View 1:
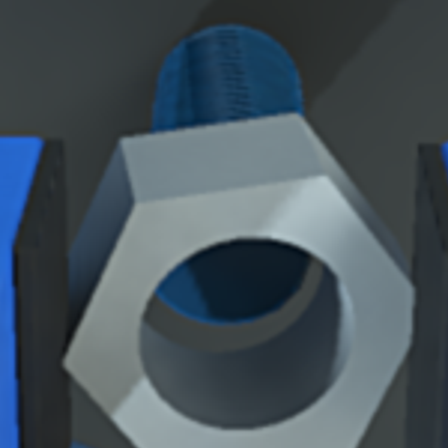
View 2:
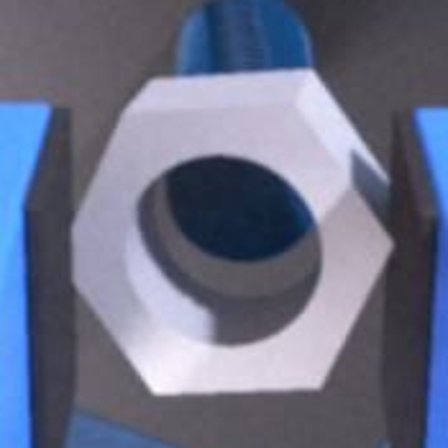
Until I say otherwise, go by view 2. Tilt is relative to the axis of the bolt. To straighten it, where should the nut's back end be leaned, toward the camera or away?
It should be leaned away from the camera.

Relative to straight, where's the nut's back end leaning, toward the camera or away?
It's leaning toward the camera.

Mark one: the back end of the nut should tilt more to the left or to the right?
right
